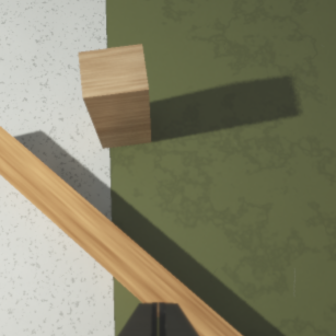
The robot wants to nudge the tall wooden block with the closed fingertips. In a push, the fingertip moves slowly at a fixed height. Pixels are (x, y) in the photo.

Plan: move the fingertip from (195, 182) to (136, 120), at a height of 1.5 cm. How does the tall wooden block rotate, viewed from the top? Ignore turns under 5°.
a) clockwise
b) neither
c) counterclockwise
c
